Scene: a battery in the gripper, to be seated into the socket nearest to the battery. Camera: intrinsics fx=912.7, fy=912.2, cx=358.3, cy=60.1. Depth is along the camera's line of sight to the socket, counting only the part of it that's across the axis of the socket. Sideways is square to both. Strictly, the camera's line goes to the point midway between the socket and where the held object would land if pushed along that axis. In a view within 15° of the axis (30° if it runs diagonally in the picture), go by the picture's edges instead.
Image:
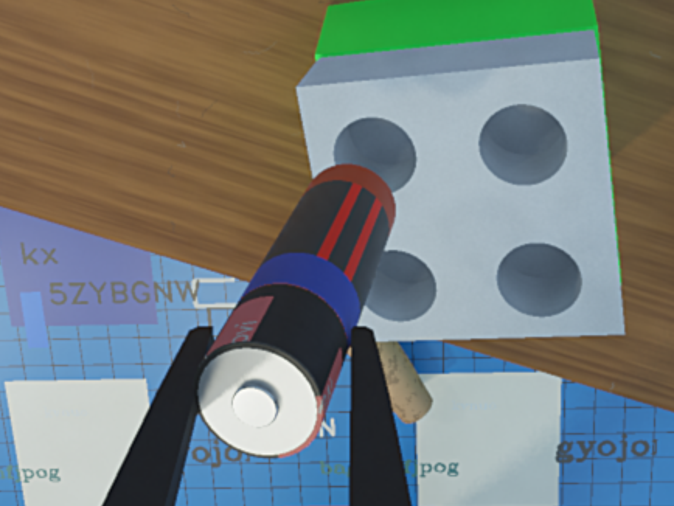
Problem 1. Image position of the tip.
x=350, y=206
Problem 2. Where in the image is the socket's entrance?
x=374, y=156
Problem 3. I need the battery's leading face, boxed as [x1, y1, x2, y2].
[305, 163, 396, 248]
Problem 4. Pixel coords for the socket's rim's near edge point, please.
x=390, y=121
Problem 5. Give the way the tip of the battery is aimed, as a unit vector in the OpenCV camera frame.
[0.20, -0.28, 0.94]
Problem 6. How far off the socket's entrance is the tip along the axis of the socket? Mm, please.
37 mm
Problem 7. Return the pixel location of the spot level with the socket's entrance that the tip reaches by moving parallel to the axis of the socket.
x=378, y=144
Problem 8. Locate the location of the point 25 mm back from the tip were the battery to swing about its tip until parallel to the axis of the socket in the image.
x=325, y=262
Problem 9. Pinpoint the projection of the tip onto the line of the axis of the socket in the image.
x=346, y=220
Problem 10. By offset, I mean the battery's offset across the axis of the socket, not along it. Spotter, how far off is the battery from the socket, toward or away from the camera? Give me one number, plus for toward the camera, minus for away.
+4 mm
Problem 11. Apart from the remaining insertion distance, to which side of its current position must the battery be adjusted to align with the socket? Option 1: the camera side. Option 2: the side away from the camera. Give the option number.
2
